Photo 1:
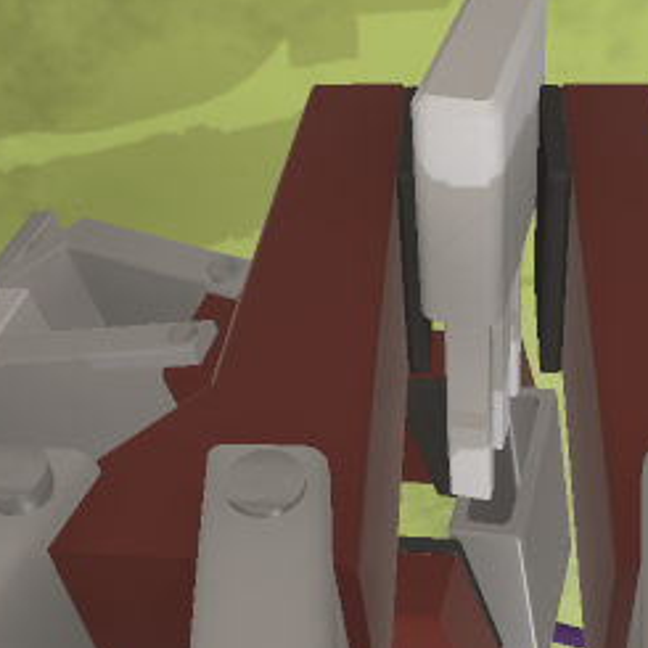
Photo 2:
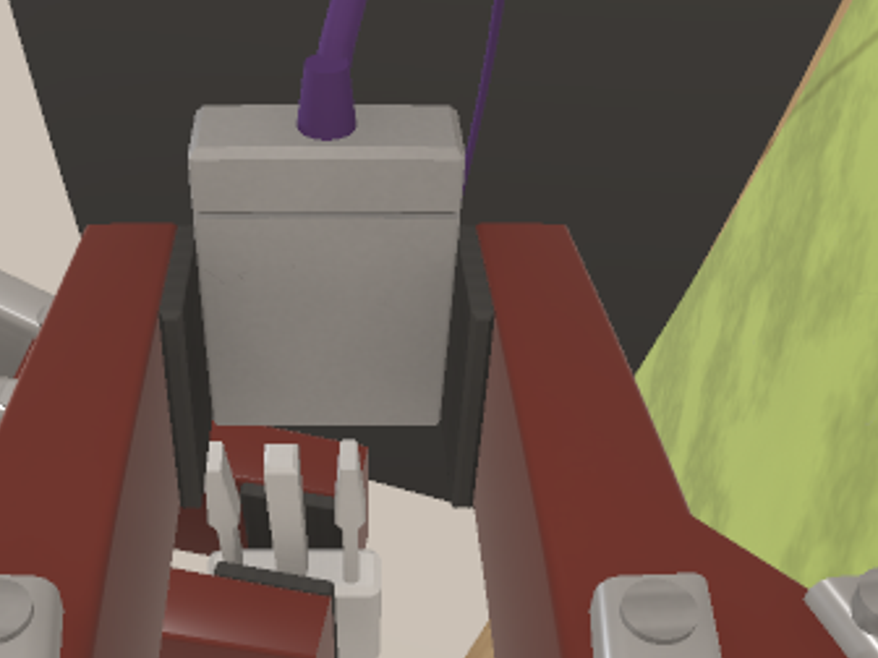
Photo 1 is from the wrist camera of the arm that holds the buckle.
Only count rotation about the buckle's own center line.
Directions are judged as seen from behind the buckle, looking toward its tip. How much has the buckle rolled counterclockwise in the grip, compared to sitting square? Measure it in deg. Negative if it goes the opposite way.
-12

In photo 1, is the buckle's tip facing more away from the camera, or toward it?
away

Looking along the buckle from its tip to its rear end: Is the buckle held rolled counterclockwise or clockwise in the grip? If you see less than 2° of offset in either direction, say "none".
counterclockwise
